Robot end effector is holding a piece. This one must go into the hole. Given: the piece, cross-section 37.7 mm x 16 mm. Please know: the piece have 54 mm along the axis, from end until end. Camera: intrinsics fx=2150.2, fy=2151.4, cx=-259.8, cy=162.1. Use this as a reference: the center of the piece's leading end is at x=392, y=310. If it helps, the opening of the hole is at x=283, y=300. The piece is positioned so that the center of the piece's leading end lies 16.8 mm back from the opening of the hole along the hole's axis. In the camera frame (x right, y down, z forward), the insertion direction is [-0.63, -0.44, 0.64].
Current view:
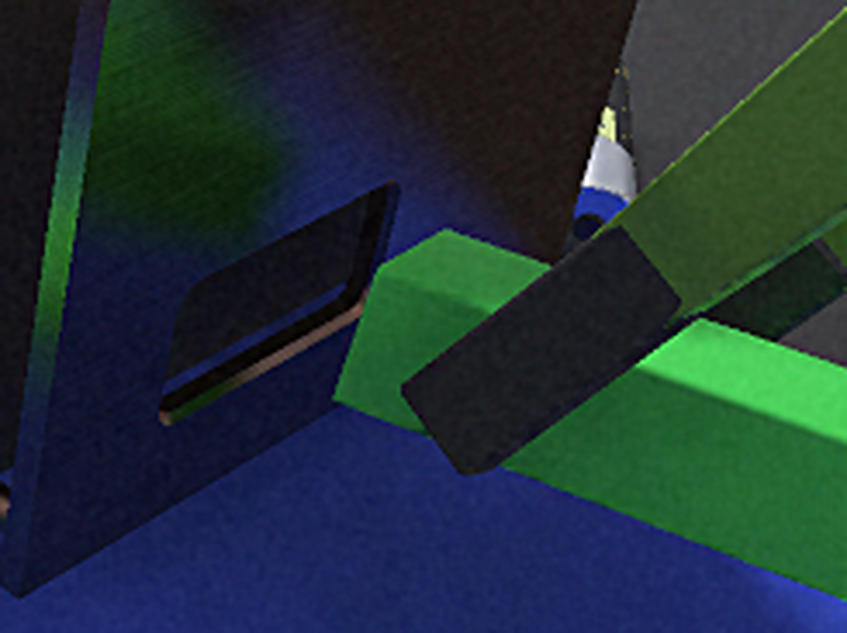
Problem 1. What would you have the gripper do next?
Tilt the piece's rear end 11° toward the bottom of the picture and 14° toward the viewer, pivoting on its leading end. Twist it 22° anticlockwise, as seen from its rear end. Move the piece 6 mm toward the bottom of the picture and 9 mm away from the viewer. Then push it straight in.
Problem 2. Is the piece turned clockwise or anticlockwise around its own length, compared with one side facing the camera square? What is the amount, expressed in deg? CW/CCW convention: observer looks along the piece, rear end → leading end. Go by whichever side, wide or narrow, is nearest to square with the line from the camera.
anticlockwise, 12°
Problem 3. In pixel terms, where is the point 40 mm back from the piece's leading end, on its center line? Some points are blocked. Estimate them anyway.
x=750, y=442
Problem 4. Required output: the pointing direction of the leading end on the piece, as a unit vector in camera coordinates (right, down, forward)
[-0.84, -0.33, 0.44]
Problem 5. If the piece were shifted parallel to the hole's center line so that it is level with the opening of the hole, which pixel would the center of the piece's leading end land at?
x=278, y=243
